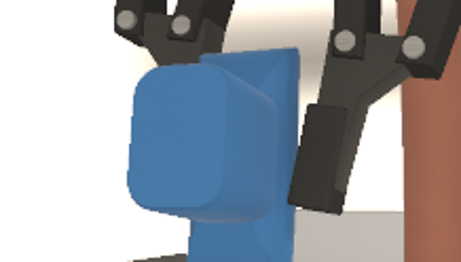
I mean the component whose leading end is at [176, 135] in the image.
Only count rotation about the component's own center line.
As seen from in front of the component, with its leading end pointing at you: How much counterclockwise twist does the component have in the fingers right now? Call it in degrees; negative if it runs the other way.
10
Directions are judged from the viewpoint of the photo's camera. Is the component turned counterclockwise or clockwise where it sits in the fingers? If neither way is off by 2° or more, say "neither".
Counterclockwise
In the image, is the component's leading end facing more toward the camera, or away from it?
Toward
